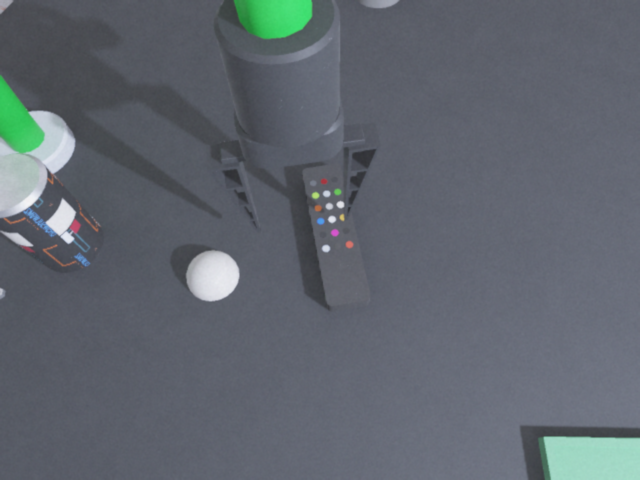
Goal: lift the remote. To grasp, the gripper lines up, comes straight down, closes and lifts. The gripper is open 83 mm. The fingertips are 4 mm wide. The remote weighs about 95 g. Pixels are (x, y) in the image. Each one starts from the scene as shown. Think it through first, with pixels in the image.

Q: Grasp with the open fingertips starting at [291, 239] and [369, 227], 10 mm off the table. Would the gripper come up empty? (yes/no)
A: Way in: clear.
The fingers overlap it by 7 mm from their tips.
Width at the pads: 42 mm
Once gripped, the pads press on it head-on.
Weight: about 95 g
Center of mass: [334, 233], 1 mm horizontally from the middle of where it's gripped
The pads can hold that.
Answer: no

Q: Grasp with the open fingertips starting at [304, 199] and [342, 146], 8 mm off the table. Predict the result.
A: Way in: clear.
The fingers overlap it by 10 mm from their tips.
They meet a corner or a slope.
That's too steep for friction to hold.
Answer: It slips out as the fingers close.

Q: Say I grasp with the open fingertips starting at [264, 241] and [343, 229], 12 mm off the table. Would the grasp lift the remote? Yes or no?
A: Way in: a finger hits the remote at [347, 228].
Answer: No

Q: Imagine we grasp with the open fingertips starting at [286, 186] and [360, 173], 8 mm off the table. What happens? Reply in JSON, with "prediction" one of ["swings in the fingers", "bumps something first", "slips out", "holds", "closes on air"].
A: Way in: clear.
The fingers overlap it by 10 mm from their tips.
Width at the pads: 42 mm
Once gripped, the pads press on it head-on.
Weight: about 95 g
Center of mass: [334, 233], 69 mm horizontally from the middle of where it's gripped
The pads can hold that.
Answer: {"prediction": "holds"}

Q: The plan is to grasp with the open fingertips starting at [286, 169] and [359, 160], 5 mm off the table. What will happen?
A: Way in: clear.
Between the pads: nothing. They close 6 mm to the side of it.
Answer: The fingers miss it, and close on air.

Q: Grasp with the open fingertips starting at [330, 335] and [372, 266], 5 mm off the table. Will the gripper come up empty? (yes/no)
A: Way in: clear.
The fingers overlap it by 12 mm from their tips.
They meet a corner or a slope.
That's too steep for friction to hold.
Answer: yes
